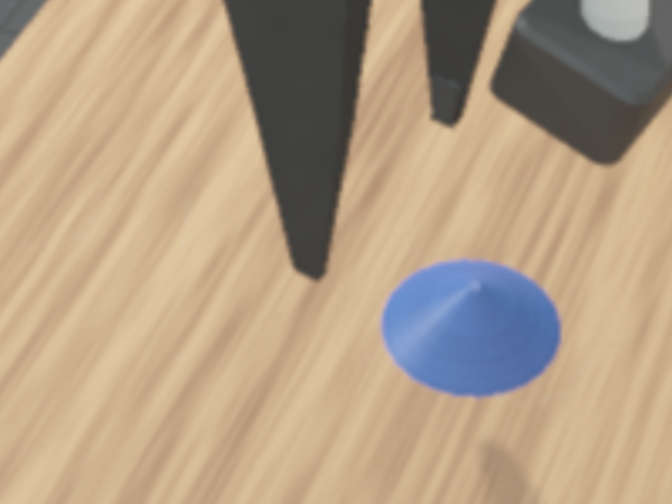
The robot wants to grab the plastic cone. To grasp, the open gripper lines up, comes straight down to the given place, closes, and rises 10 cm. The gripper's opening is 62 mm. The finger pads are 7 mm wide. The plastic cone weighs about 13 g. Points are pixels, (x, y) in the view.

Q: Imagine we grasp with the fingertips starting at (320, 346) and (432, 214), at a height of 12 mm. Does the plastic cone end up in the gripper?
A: No.
